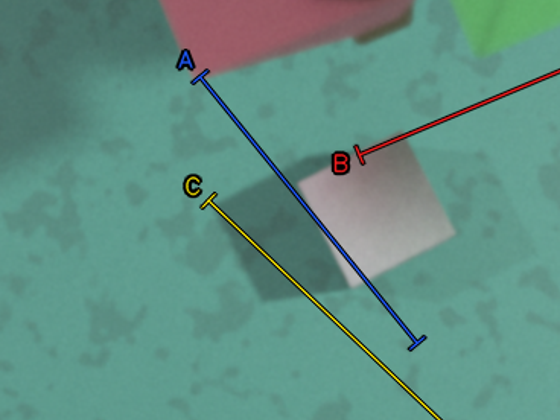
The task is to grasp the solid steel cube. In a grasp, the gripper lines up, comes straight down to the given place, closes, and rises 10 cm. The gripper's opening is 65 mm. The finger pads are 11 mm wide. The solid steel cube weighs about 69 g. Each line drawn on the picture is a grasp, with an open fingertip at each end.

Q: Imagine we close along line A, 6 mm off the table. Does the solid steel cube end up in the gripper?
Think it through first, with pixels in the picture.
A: Open fingertips: (200, 76) and (417, 343)
Way in: clear.
The fingers overlap it by 15 mm from their tips.
Width at the pads: 21 mm
Once gripped, the pads press on it about 10° from head-on.
Weight: about 69 g
Center of mass: (377, 212), 9 mm horizontally from the middle of where it's gripped
The pads can hold that.
Answer: Yes.
